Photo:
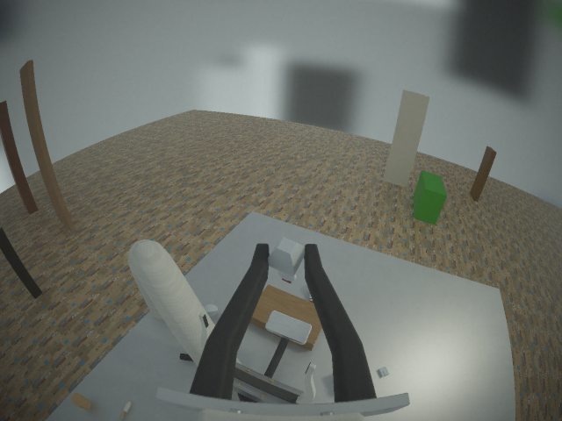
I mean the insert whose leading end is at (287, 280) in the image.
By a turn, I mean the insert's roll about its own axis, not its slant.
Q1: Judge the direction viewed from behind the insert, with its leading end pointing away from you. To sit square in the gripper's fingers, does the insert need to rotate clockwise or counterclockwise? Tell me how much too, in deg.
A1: counterclockwise, 25°
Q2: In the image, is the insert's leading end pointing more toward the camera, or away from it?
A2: away
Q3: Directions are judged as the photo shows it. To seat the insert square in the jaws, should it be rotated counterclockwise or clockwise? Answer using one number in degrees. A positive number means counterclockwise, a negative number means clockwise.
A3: 25
